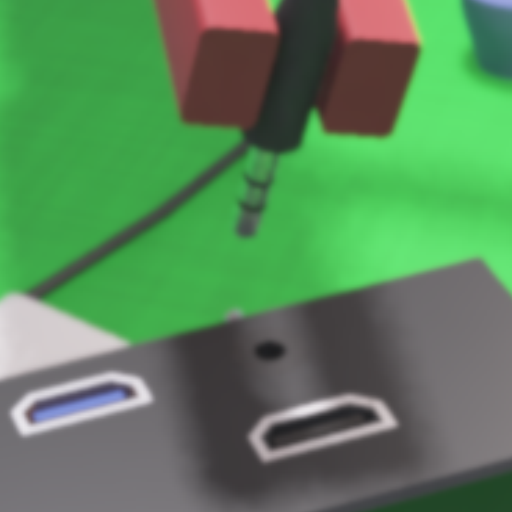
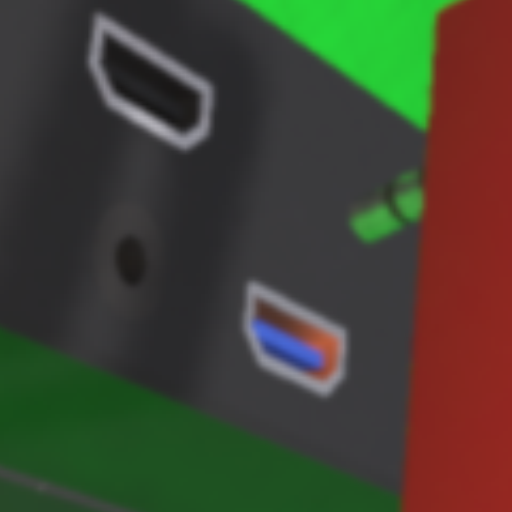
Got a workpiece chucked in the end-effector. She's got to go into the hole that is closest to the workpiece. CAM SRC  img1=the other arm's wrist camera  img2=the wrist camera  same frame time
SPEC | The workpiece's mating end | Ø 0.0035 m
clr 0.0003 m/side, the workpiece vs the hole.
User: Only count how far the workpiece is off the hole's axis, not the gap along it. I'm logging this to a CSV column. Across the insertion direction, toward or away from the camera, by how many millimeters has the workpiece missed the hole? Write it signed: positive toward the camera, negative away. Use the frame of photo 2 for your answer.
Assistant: -3.9
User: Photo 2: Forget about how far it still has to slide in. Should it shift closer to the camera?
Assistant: Yes
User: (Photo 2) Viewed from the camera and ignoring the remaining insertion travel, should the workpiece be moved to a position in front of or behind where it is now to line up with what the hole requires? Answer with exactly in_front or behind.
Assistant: in_front
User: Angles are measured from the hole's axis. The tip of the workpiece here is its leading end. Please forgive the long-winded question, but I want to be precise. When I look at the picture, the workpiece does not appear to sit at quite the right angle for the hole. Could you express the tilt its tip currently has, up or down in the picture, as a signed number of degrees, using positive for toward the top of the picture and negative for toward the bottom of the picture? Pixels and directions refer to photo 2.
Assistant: -12°
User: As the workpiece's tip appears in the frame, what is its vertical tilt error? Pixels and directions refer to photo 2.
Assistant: Tip tilted down
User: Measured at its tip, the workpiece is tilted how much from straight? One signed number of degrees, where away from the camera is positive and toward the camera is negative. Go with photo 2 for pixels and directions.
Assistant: +7°
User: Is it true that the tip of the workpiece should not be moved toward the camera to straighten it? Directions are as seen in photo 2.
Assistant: No
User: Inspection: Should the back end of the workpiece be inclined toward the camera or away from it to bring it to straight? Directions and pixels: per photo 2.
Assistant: The back end should be inclined 7° away from the camera.
